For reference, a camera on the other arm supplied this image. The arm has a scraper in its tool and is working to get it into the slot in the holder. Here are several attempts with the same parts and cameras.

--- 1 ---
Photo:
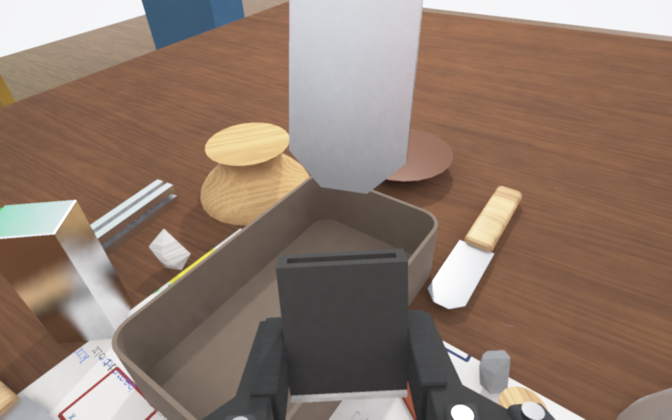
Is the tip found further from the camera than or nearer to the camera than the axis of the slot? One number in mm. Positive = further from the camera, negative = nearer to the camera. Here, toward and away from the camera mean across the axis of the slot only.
-7.4
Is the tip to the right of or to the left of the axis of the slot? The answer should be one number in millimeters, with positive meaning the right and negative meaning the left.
+1.5
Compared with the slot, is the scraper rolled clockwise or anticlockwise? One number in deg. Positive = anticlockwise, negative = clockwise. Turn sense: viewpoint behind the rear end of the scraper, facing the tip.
-21
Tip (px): (344, 189)
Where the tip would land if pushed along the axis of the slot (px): (348, 271)
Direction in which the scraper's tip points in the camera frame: [-0.04, 0.94, 0.33]
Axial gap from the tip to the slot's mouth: 21.1 mm

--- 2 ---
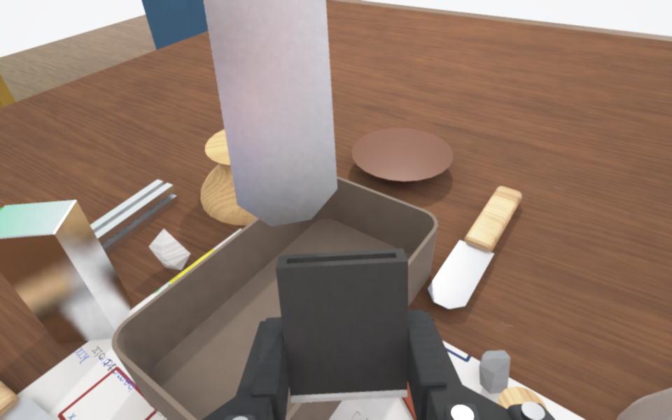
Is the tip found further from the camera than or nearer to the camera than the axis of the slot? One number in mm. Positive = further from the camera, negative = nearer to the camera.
+9.8
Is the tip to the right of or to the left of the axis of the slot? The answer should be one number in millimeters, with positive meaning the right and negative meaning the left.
-12.9
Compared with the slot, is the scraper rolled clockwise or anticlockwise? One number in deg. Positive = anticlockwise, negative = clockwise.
+16
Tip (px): (291, 222)
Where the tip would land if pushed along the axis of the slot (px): (293, 246)
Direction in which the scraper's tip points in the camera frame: [0.06, 0.92, 0.39]
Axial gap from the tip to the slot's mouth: 7.5 mm

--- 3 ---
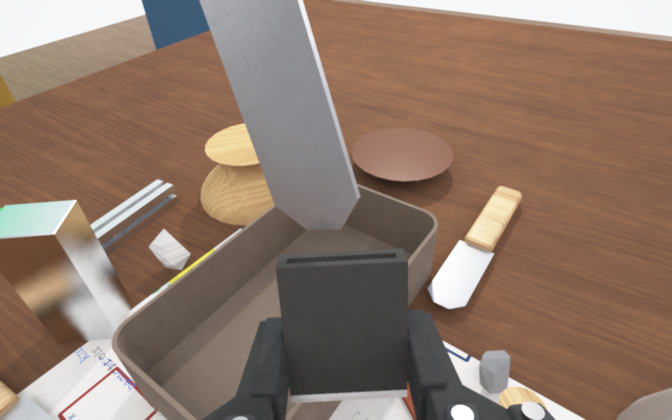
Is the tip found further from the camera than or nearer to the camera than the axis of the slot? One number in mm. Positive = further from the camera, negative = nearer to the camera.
+2.1
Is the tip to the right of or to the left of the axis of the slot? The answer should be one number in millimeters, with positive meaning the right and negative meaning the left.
-4.2
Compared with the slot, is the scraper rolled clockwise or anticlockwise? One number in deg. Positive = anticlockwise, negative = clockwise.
-35
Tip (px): (323, 229)
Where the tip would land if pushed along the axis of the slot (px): (325, 255)
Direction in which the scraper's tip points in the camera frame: [0.29, 0.91, 0.31]
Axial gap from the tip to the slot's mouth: 7.8 mm

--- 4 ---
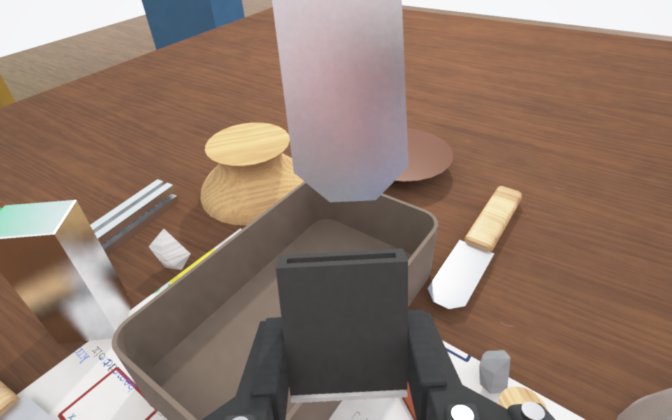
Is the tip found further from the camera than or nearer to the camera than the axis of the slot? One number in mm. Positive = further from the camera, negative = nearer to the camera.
-2.4
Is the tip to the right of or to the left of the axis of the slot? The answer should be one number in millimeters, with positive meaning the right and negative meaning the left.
+3.6
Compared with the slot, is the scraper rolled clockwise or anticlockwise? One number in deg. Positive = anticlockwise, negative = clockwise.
-9
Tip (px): (352, 200)
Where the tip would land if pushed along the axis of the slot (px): (355, 261)
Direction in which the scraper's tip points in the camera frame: [0.09, 0.95, 0.30]
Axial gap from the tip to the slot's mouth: 16.7 mm

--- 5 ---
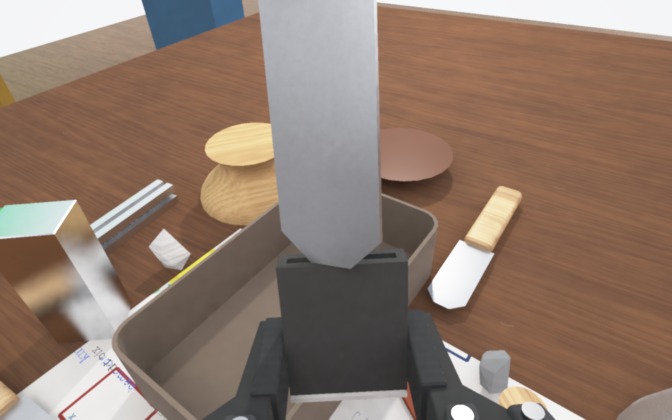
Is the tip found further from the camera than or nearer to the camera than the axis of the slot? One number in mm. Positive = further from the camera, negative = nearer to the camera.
-4.2
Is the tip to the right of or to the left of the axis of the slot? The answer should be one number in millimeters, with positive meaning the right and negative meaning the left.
-2.8
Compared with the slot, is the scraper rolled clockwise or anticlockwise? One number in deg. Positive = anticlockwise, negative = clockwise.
-27
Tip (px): (331, 265)
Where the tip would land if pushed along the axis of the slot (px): (331, 266)
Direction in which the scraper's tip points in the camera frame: [0.06, 0.95, 0.29]
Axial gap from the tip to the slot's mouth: 0.3 mm

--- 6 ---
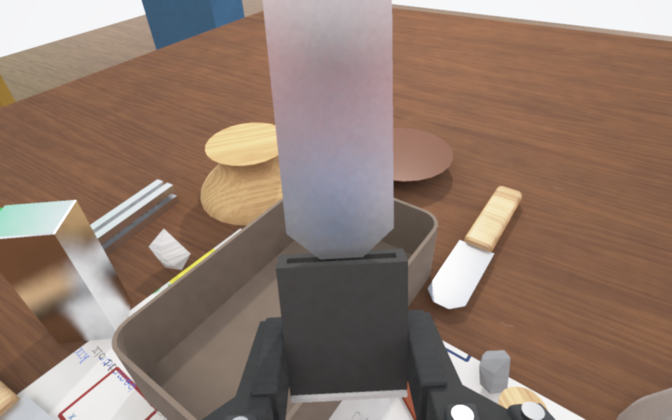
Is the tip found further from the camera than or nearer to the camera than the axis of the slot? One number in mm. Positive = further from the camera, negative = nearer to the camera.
0.0
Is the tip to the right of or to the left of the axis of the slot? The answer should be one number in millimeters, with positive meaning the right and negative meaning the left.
0.0
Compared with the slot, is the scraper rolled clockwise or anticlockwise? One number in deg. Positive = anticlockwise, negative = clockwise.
0
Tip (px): (341, 257)
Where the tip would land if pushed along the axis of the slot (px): (341, 258)
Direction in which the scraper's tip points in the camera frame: [0.05, 0.94, 0.34]
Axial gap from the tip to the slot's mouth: 0.2 mm
